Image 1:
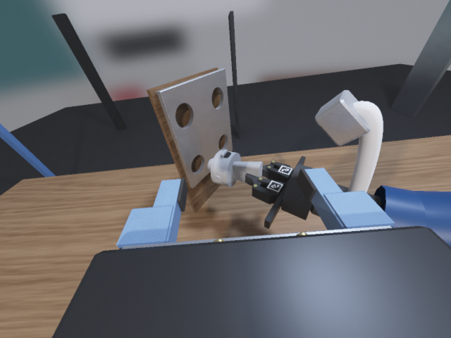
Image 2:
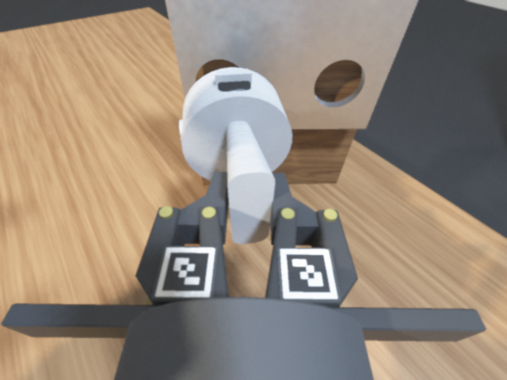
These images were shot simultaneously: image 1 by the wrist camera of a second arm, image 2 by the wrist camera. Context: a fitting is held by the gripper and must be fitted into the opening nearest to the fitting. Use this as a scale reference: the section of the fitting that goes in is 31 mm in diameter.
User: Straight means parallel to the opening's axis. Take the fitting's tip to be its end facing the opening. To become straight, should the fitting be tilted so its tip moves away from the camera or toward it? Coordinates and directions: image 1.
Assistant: It should be tilted so its tip moves away from the camera.

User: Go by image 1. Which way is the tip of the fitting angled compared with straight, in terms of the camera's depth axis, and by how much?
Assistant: Toward the camera, 4.6°

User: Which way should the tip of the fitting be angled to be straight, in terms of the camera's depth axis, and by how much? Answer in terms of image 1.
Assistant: Away from the camera, 4.6°

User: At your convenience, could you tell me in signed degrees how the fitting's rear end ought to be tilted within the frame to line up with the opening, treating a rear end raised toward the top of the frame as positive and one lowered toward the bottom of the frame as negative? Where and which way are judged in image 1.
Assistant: -5.2°

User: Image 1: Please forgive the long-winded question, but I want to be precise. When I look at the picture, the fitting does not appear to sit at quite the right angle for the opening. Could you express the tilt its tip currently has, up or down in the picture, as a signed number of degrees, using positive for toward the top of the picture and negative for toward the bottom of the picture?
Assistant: -5.2°

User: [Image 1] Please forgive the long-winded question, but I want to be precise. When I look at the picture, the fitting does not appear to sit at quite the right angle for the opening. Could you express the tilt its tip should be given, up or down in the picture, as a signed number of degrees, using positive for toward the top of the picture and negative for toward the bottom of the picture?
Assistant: +5.2°

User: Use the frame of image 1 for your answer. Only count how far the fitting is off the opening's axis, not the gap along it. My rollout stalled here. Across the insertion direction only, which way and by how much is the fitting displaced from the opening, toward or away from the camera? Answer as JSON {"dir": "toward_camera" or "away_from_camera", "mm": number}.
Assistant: {"dir": "away_from_camera", "mm": 2.8}

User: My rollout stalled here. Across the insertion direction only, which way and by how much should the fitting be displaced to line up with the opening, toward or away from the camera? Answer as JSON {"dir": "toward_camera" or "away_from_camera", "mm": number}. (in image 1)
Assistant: {"dir": "toward_camera", "mm": 2.8}

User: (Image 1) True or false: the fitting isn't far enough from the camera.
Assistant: False

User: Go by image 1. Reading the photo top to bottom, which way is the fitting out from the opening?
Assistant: Toward the top

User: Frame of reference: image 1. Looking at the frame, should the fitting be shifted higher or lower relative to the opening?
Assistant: Lower

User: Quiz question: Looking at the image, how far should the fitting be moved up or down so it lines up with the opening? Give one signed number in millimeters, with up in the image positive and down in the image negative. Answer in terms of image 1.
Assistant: -6.1 mm
